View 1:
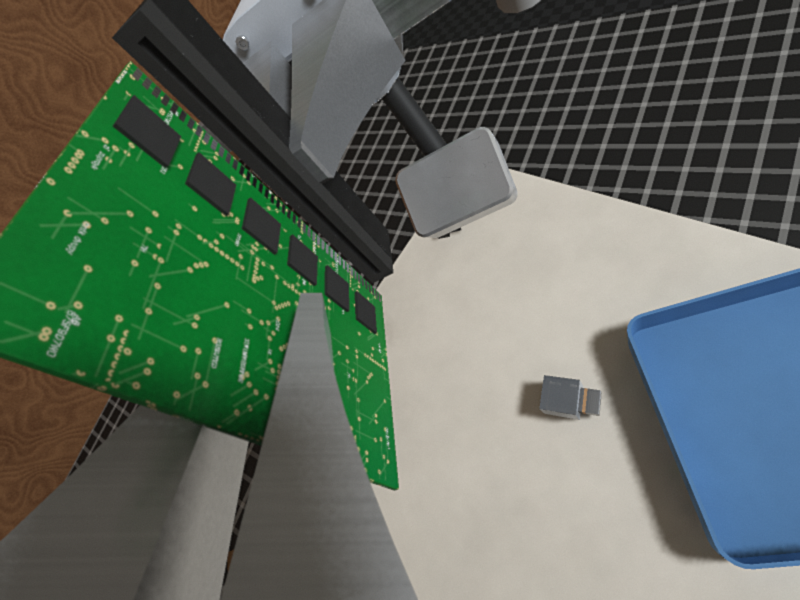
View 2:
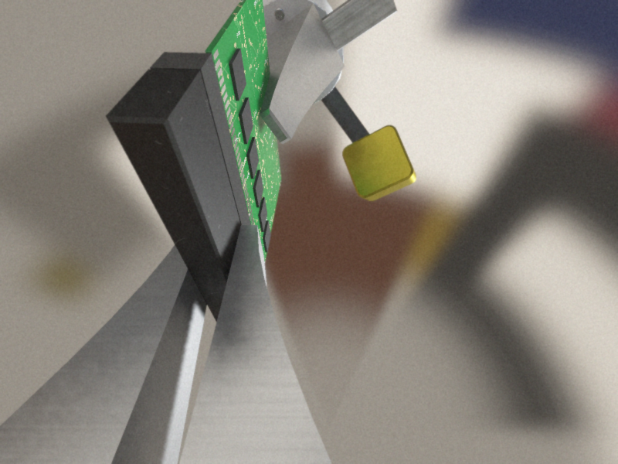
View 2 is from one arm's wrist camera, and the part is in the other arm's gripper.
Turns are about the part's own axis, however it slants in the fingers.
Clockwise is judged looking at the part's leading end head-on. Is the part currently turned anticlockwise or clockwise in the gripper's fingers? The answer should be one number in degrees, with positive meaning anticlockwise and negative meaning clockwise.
-31
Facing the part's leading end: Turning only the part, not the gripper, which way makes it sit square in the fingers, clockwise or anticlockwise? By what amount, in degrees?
Anticlockwise, 31°
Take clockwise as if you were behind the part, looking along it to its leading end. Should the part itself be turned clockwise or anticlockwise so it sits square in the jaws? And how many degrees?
Clockwise, 31°
